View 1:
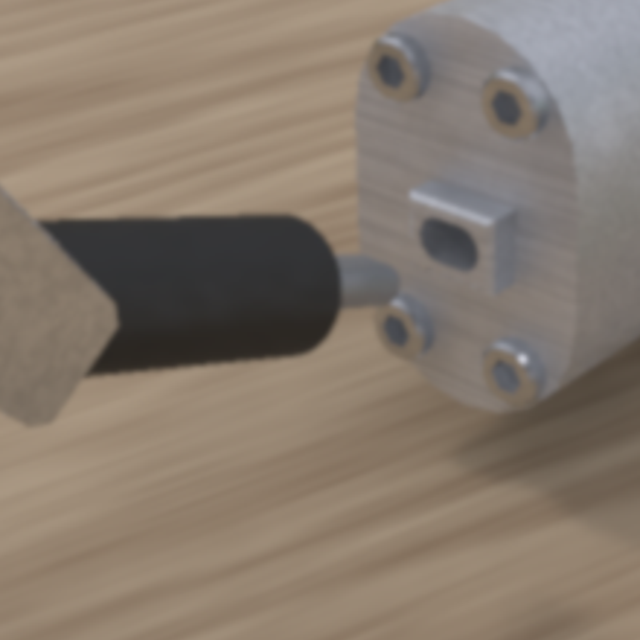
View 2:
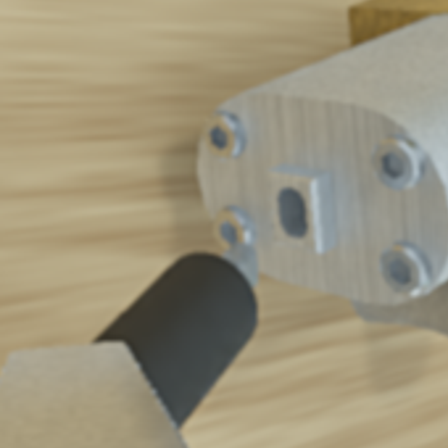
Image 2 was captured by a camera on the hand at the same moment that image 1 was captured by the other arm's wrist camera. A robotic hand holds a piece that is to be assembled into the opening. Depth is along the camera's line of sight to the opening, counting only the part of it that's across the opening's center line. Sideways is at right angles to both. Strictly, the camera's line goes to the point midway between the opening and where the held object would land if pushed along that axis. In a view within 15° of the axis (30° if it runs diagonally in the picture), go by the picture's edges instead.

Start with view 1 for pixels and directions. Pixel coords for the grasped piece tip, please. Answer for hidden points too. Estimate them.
[376, 279]

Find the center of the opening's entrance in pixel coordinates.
[448, 244]

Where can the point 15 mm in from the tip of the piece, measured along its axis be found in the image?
[238, 288]

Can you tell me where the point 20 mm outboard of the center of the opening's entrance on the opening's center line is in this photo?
[271, 341]

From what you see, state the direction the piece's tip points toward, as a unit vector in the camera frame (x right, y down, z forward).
[0.67, 0.00, 0.74]

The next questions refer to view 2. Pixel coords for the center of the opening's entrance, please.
[292, 213]

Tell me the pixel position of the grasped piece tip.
[245, 263]

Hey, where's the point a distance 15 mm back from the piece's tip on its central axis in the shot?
[189, 325]

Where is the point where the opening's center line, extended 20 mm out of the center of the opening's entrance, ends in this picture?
[168, 277]

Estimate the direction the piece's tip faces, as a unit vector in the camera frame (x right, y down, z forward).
[0.44, -0.28, 0.86]

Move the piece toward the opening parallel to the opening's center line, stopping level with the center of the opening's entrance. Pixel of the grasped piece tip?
[306, 230]

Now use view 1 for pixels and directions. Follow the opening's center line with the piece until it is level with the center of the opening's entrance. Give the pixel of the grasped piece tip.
[465, 231]

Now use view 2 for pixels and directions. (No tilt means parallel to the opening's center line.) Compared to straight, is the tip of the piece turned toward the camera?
No

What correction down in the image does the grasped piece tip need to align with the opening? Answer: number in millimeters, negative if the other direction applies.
-2.3

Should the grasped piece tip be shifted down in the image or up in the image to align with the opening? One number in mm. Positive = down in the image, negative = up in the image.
-2.3

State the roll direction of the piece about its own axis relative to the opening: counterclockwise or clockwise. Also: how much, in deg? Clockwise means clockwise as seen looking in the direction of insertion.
0°

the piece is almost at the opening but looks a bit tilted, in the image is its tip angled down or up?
its tip is angled up.

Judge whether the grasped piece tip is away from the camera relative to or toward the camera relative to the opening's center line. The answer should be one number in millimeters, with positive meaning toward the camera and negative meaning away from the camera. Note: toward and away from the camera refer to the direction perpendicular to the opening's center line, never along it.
0.5

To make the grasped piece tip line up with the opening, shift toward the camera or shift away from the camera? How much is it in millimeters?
0.5 mm away
